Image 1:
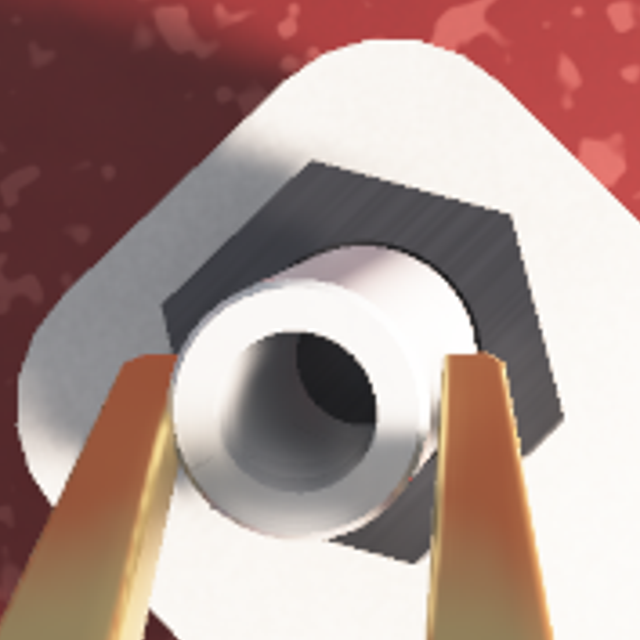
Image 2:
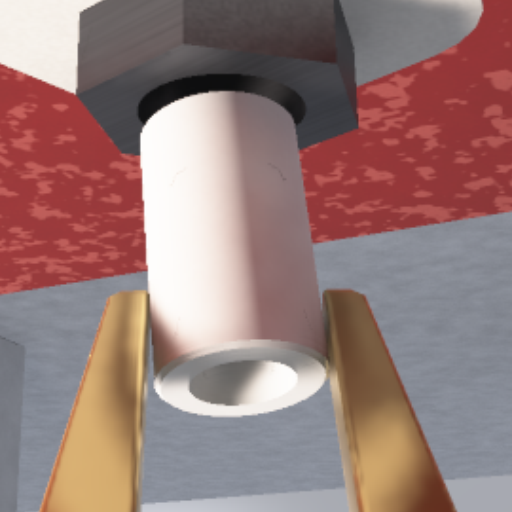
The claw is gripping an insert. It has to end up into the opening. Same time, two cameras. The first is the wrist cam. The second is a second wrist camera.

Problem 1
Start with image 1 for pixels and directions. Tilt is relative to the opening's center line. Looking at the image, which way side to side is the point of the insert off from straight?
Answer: Right
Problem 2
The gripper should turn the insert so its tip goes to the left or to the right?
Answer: So the tip goes to the left.
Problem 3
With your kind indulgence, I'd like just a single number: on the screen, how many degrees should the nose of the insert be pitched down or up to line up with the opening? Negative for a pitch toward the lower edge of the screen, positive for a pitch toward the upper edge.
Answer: -10°
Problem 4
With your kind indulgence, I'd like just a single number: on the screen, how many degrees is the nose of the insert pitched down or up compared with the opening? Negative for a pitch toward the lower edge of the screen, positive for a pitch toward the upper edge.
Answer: +10°
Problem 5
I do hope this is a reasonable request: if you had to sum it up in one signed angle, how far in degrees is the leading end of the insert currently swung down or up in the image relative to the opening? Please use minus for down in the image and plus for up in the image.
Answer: +10°
